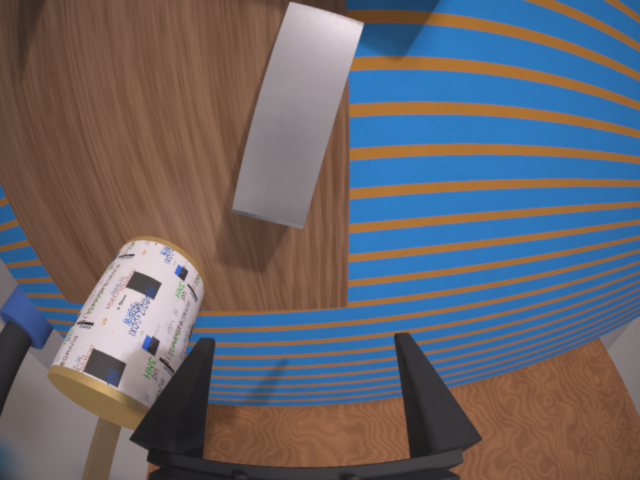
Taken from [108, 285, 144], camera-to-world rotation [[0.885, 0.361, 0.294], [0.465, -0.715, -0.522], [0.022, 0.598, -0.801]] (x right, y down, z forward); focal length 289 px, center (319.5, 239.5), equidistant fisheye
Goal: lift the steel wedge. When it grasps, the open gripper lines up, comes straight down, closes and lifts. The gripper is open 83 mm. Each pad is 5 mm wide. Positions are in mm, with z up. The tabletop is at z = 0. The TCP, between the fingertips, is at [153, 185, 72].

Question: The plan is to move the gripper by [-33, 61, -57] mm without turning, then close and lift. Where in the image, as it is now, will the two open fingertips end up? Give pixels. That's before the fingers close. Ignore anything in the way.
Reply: [212, 150] and [387, 140]

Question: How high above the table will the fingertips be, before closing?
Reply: 15 mm

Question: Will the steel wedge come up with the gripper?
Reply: Yes.

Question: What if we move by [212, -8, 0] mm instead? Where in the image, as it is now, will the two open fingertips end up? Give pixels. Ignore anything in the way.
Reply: [482, 394] and [551, 373]

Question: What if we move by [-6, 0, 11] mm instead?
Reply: [196, 356] and [388, 354]
